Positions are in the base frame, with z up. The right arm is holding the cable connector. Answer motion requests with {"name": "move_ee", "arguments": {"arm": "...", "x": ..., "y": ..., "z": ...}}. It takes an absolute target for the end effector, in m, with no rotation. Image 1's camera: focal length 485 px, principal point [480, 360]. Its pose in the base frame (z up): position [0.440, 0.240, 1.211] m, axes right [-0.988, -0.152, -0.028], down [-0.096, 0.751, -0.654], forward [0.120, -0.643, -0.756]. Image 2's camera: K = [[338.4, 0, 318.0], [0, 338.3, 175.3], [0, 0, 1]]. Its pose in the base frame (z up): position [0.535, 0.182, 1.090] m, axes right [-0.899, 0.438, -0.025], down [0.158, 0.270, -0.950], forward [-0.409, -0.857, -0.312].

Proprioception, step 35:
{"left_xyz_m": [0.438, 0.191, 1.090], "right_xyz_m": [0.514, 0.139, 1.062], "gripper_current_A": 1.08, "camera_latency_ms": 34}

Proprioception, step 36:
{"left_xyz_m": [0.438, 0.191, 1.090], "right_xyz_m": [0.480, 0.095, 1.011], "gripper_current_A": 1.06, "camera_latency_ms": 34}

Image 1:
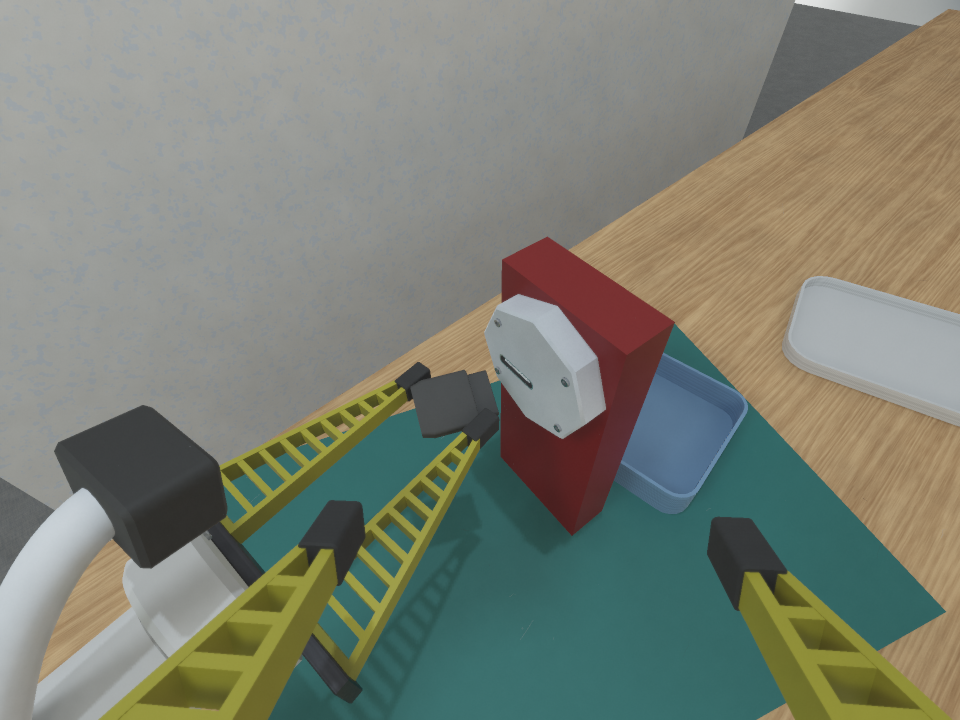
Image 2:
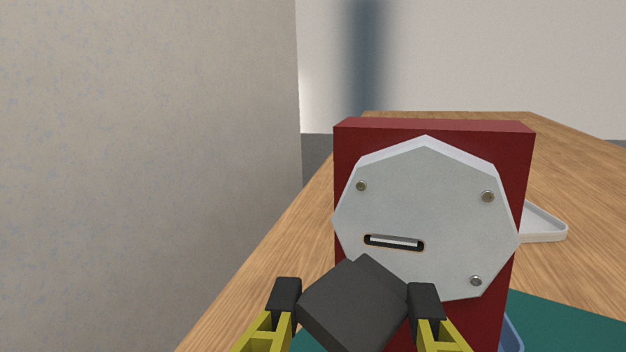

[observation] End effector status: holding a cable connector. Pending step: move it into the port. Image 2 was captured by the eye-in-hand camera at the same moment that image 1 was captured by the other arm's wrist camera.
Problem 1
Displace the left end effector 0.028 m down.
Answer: {"name": "move_ee", "arguments": {"arm": "left", "x": 0.438, "y": 0.191, "z": 1.062}}
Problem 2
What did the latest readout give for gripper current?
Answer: 1.06 A
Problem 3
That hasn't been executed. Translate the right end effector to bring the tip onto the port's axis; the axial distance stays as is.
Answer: {"name": "move_ee", "arguments": {"arm": "right", "x": 0.480, "y": 0.095, "z": 1.016}}
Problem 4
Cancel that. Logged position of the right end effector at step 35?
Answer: [0.514, 0.139, 1.062]
